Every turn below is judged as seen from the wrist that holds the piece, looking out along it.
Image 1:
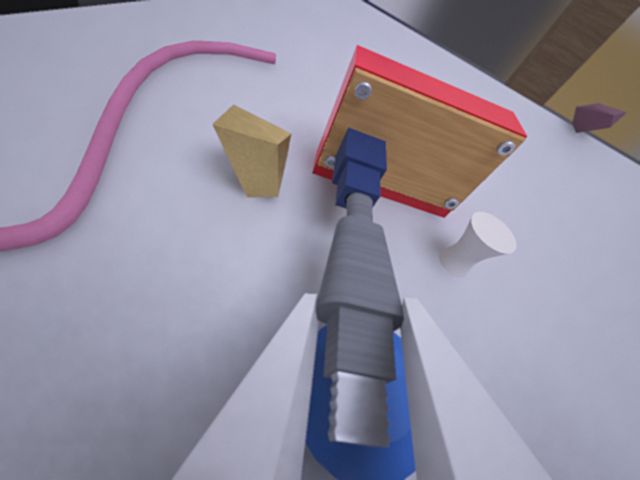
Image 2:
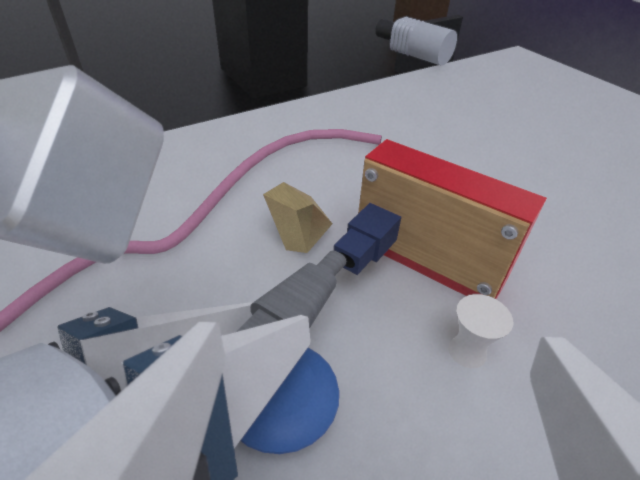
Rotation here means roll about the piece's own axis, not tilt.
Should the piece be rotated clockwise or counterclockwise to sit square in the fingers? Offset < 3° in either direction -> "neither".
counterclockwise
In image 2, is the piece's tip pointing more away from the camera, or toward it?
away
